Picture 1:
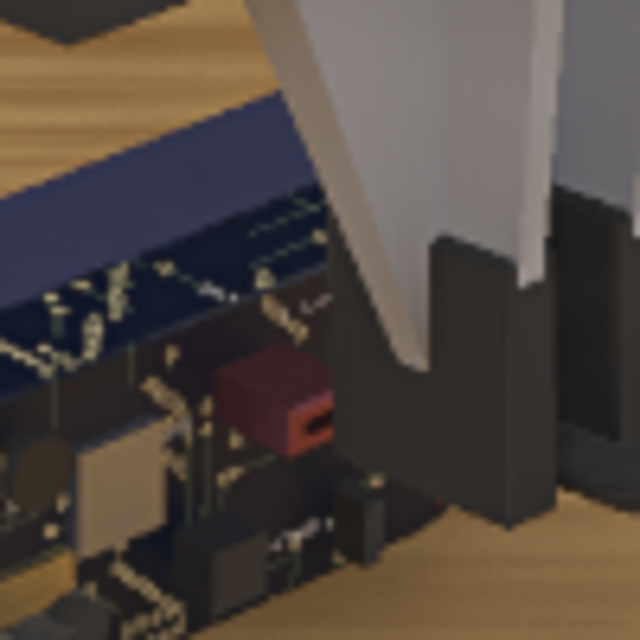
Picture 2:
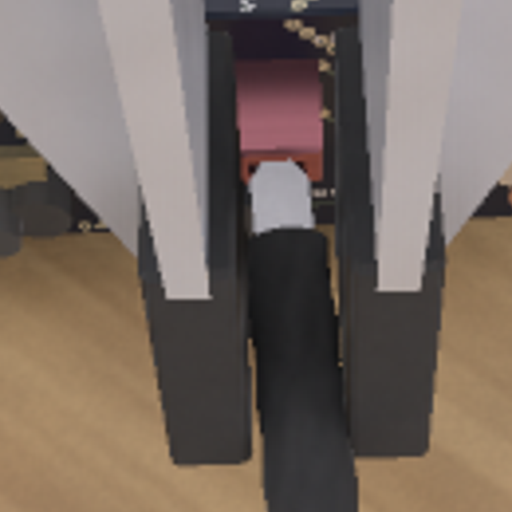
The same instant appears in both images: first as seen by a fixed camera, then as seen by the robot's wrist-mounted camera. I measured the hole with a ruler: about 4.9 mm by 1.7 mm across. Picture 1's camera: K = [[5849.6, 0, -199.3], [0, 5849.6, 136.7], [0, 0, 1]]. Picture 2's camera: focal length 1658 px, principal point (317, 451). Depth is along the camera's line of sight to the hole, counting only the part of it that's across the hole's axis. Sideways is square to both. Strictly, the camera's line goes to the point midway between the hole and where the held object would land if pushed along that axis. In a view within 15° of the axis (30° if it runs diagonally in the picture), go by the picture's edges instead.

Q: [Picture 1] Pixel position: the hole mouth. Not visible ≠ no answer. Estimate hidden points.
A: (325, 420)
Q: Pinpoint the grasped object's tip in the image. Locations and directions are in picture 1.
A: (350, 385)
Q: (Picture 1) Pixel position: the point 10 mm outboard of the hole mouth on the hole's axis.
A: (408, 464)
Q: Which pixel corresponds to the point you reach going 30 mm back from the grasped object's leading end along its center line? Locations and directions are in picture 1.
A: (622, 477)
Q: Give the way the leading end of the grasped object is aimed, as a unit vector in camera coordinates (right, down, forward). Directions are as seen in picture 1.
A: [-0.67, -0.22, 0.71]
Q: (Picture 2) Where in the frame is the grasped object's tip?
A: (277, 164)
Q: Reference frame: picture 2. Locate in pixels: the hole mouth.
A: (276, 168)
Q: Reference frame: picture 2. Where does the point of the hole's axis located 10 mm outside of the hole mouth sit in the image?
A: (280, 271)
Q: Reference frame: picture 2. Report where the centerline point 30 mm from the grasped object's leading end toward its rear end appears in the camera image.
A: (310, 482)
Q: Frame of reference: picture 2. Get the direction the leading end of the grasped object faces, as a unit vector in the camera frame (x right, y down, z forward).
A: [-0.09, -0.85, 0.53]
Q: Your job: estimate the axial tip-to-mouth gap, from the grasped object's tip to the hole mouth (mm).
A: 2.7 mm
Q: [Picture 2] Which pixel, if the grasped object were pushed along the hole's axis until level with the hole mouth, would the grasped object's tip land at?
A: (276, 136)
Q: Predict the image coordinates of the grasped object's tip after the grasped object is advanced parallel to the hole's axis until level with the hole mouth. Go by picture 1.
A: (327, 374)
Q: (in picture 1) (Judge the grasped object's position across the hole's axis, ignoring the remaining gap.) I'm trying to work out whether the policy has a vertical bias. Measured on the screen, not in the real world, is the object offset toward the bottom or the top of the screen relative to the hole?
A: Top
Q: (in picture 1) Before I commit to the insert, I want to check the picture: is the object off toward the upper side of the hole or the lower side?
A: It's off toward the upper side in the picture.
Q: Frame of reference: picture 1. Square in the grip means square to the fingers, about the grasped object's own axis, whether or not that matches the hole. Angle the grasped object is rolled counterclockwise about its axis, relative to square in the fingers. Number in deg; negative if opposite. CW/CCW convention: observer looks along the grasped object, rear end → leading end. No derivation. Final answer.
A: +0.2
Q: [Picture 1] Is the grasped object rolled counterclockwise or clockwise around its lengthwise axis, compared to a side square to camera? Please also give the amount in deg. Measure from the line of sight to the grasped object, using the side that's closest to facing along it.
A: Unclear from this view: probably between 21.0° counterclockwise and 66.0° counterclockwise. I'd look again from closer, or from another side.
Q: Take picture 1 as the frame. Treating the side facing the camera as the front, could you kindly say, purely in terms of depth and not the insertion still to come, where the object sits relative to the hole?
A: In front of it
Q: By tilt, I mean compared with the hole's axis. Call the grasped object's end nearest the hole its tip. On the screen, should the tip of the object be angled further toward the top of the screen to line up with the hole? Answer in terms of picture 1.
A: Yes
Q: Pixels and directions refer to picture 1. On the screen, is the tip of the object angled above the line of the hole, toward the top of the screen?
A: No
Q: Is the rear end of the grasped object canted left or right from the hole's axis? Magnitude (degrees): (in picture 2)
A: Right, 2.9°
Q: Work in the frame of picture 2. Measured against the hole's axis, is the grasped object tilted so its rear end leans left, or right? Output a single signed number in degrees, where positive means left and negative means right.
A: -2.9
